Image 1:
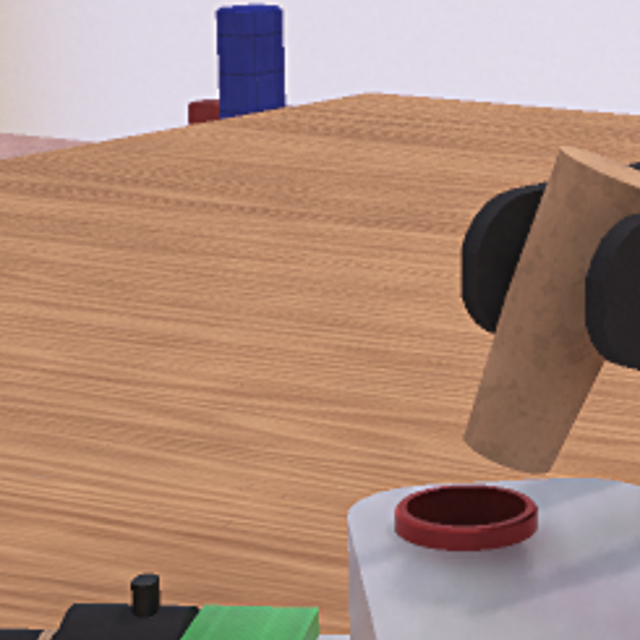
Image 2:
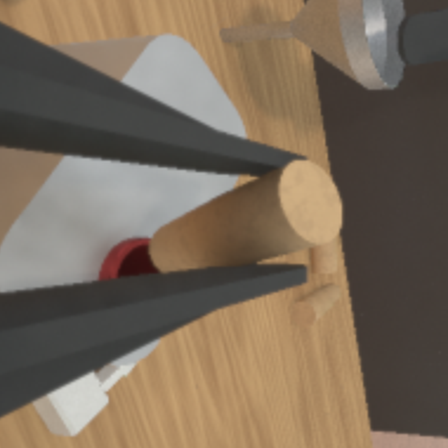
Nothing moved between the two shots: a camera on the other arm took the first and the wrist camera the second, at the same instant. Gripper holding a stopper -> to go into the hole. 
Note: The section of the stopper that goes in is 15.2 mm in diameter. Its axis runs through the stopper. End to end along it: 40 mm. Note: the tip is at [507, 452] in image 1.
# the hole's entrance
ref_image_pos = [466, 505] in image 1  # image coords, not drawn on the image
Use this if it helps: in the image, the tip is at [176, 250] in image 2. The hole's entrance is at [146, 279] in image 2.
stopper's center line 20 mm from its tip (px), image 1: [562, 314]
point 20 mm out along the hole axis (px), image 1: [466, 361]
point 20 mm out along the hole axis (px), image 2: [224, 282]
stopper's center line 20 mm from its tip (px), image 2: [238, 228]
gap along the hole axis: 8.8 mm
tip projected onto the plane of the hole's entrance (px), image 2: [143, 250]
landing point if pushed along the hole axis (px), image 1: [507, 515]
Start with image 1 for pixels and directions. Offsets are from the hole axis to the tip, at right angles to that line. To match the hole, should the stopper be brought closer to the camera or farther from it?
Farther
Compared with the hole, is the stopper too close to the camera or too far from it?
Too close
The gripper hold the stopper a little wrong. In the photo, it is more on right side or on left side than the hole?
Right side
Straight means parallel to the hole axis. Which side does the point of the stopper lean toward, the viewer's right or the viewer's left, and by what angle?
The viewer's left, 20°
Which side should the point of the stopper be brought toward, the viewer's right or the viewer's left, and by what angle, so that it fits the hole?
The viewer's right, 20°
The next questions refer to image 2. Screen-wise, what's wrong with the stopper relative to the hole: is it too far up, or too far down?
It's too far up on the screen.
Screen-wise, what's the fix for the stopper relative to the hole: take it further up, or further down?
Take it further down on the screen.
